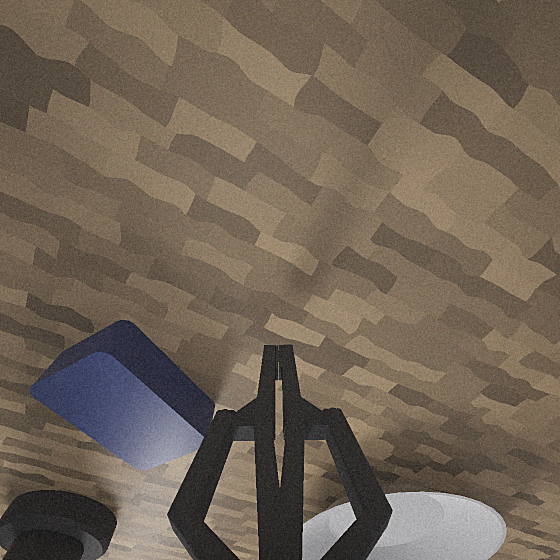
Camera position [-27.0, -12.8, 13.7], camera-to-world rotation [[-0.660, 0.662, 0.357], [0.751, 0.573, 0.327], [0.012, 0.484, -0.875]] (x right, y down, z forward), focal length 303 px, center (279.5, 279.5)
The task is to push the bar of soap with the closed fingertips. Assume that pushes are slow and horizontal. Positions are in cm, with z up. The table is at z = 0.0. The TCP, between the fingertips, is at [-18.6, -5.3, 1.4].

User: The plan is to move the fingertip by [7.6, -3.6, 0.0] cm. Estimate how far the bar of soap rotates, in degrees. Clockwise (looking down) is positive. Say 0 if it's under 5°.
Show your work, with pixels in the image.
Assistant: The push goes from [278, 351] to [147, 396].
In the image, it goes mostly left.
The center of mass is at [134, 400].
The push's line passes through the center of mass.
Pushing left, through the center of mass, slides it with almost no turn.
Answer: 0

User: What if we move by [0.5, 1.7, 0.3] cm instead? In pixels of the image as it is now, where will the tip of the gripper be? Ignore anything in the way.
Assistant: [295, 376]
